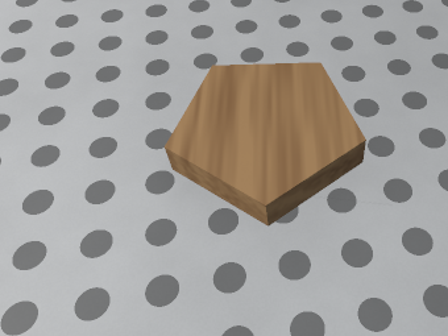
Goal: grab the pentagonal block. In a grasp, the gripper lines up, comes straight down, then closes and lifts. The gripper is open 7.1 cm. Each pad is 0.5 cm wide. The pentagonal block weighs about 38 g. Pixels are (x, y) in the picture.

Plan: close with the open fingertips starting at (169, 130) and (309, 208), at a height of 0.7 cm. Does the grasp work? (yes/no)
yes
